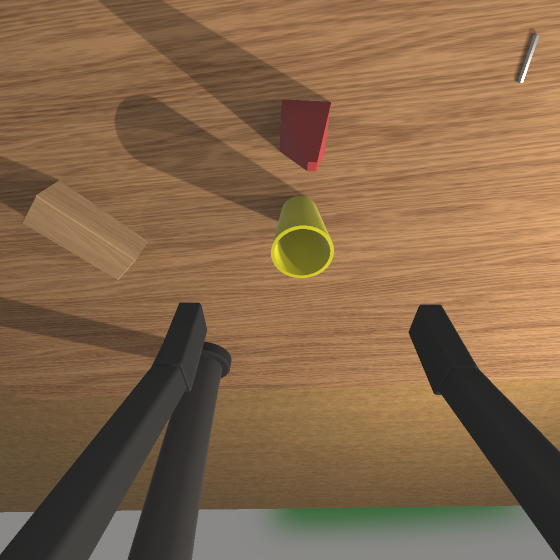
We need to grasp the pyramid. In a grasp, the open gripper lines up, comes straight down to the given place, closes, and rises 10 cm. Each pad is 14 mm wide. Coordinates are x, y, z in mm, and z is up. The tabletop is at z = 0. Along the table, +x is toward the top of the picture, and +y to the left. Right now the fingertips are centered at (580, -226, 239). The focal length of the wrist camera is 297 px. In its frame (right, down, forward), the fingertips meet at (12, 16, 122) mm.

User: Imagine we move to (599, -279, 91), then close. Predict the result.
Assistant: A finger hits the pyramid on the way in.

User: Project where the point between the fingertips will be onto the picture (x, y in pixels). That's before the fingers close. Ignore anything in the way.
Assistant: (368, 157)

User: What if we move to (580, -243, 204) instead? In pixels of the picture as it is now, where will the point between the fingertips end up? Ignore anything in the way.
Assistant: (338, 266)

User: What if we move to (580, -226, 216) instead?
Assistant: (305, 281)

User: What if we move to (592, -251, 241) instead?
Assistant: (376, 298)

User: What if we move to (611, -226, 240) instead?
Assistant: (313, 255)

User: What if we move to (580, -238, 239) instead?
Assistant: (338, 318)

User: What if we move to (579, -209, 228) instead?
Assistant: (268, 298)

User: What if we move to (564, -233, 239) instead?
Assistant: (321, 343)

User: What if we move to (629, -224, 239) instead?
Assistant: (309, 204)
